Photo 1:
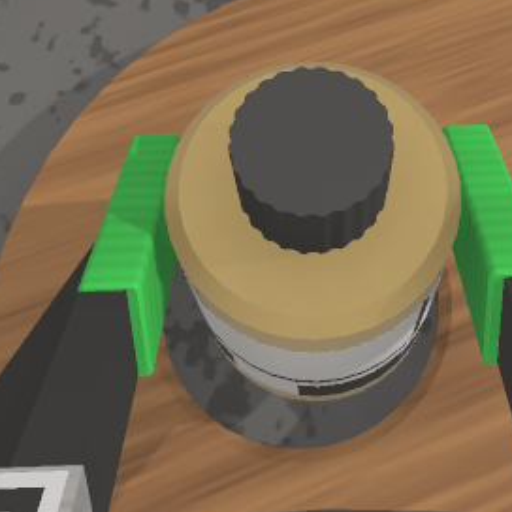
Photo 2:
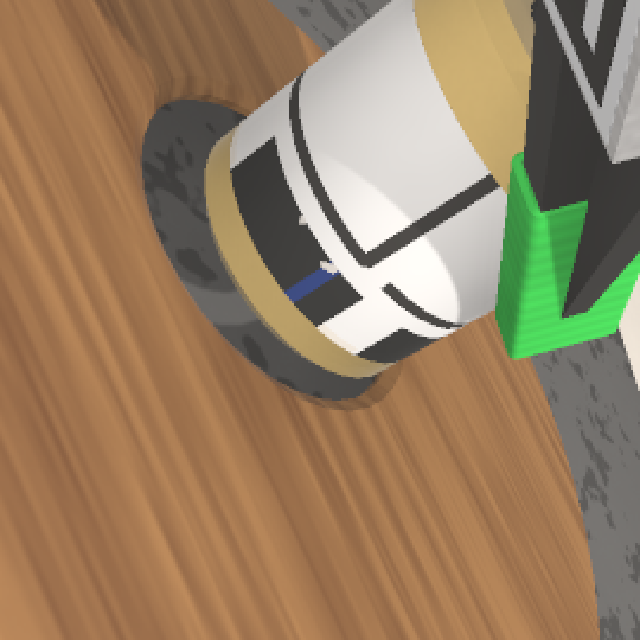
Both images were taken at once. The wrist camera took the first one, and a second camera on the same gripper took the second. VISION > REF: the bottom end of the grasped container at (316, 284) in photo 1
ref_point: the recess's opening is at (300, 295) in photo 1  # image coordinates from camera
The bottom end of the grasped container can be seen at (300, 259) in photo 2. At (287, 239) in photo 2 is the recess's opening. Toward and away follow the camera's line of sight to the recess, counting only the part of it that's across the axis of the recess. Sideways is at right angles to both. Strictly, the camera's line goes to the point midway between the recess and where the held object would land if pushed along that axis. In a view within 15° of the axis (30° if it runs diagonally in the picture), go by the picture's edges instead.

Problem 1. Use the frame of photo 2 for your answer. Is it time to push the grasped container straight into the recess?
Yes. It's lined up and straight, so push it straight in.
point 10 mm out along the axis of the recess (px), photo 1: (298, 276)
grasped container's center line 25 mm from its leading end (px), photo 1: (314, 232)
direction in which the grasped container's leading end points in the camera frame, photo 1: [0.00, 0.53, 0.85]
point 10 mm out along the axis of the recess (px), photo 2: (342, 201)
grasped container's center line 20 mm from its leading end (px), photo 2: (416, 181)
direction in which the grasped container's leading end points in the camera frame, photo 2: [-0.76, 0.42, 0.49]
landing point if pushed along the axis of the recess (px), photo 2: (299, 259)
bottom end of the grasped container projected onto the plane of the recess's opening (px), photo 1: (316, 285)
